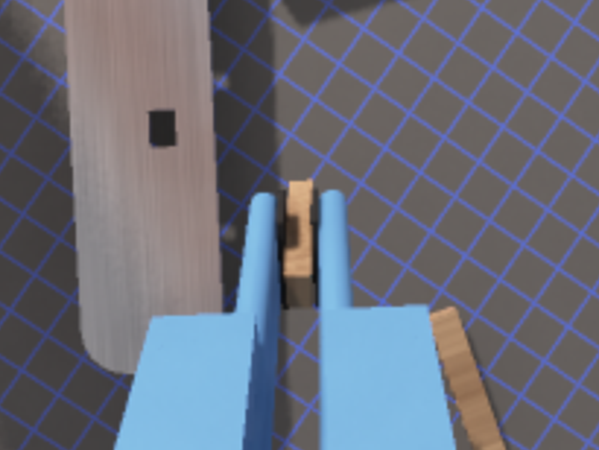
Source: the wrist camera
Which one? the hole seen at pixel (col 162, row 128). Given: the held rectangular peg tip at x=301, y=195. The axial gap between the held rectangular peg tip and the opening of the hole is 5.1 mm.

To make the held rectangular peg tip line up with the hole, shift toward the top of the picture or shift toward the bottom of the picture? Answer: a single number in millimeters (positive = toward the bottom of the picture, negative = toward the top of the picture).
-16
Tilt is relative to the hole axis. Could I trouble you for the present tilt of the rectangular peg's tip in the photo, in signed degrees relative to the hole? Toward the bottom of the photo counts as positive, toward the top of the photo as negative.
-24°
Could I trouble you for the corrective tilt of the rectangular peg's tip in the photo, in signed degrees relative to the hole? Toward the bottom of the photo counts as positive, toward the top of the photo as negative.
+24°
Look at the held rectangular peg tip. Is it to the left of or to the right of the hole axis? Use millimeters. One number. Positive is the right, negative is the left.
+33
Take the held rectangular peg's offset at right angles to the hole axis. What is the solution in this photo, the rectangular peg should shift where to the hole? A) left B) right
A
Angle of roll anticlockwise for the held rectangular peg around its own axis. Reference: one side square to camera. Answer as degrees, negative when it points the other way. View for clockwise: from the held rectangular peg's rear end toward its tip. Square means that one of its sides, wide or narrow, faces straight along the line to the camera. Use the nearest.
+4
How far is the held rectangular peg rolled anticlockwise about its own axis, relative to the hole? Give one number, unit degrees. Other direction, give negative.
0
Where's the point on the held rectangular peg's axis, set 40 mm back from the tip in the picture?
x=298, y=285
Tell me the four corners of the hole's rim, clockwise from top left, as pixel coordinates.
x=148, y=110, x=174, y=109, x=176, y=146, x=149, y=147
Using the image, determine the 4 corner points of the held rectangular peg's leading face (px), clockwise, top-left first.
x=289, y=180, x=312, y=179, x=313, y=209, x=291, y=210
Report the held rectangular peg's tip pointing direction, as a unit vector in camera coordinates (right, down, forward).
[-0.04, -0.44, 0.90]
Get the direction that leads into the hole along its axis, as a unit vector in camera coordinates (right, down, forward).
[-0.06, -0.03, 1.00]
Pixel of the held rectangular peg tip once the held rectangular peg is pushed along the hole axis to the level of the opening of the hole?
x=301, y=194
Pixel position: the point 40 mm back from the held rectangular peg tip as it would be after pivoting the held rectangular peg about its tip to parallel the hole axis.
x=300, y=200
